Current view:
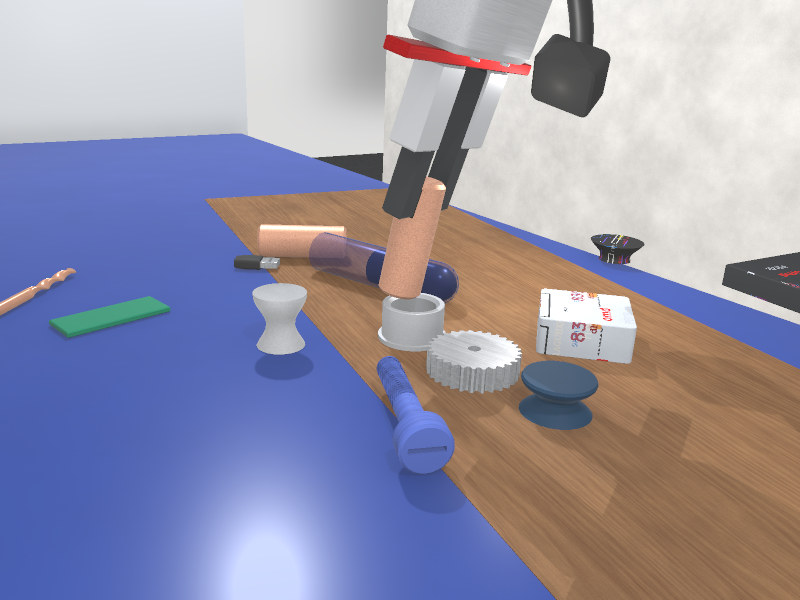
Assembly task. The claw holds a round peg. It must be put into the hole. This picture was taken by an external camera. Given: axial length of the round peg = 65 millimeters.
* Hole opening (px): (413, 302)
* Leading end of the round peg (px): (398, 292)
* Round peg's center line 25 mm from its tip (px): (408, 250)
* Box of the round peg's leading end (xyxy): [381, 285, 416, 299]
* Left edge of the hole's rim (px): (390, 301)
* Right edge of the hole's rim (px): (436, 303)
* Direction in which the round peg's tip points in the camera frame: [-0.21, 0.91, 0.35]
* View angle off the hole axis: 69 degrees
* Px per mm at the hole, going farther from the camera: 0.6
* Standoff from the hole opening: 3.9 mm
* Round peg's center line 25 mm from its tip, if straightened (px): (400, 249)
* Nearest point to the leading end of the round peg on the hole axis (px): (414, 295)
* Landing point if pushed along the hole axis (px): (398, 298)
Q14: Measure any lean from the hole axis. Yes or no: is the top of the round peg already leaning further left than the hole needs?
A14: no
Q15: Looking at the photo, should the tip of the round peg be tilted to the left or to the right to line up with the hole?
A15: To the right.
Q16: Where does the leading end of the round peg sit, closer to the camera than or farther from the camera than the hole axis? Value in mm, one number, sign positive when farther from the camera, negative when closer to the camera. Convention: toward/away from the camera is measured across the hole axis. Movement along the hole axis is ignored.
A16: 5.2
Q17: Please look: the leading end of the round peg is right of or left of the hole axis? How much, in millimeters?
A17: 8.6 mm left
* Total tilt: 10 degrees
